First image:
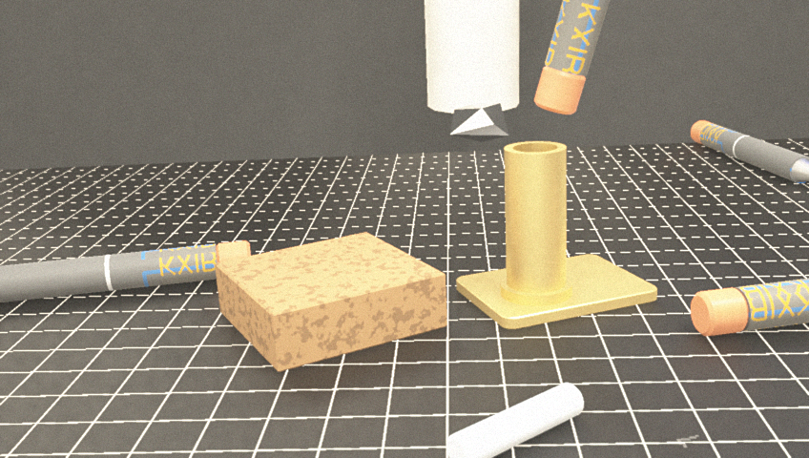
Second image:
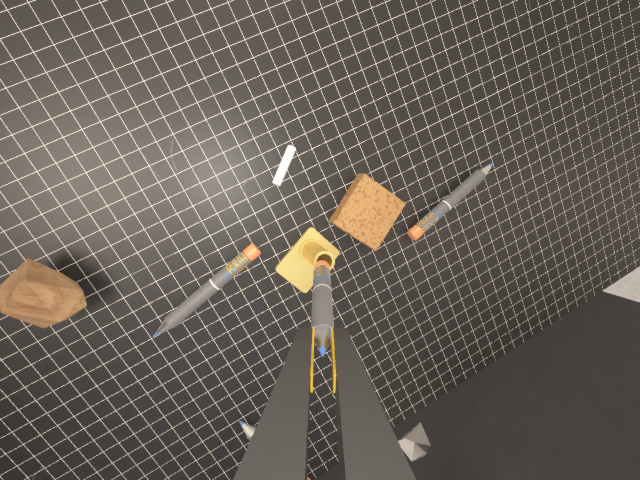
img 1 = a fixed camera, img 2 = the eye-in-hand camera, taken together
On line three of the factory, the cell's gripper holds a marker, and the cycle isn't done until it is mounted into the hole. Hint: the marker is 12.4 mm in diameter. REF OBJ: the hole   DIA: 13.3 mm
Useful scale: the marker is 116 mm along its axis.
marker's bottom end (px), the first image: [553, 109]
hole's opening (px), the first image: [535, 147]
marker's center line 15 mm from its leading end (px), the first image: [569, 58]
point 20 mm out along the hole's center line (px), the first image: [534, 79]
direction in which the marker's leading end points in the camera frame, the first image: [-0.23, 0.92, 0.32]
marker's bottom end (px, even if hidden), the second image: [321, 267]
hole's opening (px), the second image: [324, 261]
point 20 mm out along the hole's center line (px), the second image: [331, 267]
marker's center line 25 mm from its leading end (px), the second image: [321, 279]
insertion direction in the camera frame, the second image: [-0.27, -0.17, 0.95]
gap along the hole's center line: 11.4 mm
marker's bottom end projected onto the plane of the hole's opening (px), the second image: [318, 263]
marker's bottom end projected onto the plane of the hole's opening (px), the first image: [553, 147]

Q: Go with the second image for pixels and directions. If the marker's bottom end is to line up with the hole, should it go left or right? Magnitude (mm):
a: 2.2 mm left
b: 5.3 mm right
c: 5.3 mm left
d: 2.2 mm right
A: b

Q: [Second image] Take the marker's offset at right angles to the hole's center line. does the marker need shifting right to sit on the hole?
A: yes

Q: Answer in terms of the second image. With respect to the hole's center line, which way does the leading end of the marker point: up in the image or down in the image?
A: up

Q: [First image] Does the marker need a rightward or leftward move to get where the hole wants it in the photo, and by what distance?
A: Leftward, 5.5 mm

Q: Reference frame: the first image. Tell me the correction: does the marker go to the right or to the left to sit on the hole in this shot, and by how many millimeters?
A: To the left, 5.5 millimeters
